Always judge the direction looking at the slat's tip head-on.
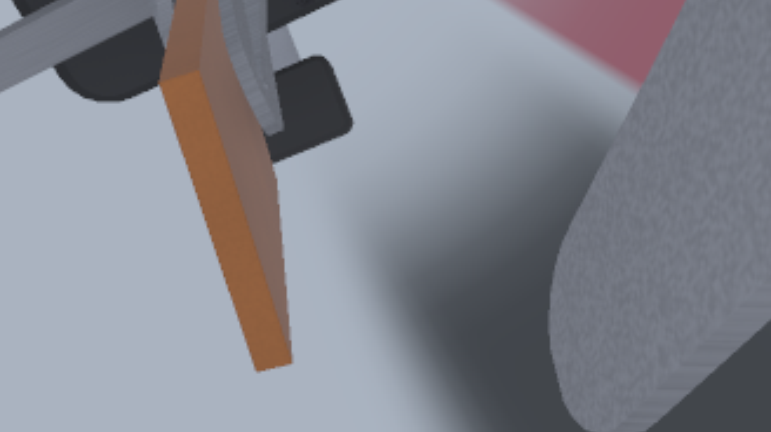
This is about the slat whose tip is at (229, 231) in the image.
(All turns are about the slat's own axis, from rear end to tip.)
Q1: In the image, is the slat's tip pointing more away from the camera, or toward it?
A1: Toward

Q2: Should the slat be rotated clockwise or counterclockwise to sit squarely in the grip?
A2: Counterclockwise

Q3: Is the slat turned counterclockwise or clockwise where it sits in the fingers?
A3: Clockwise
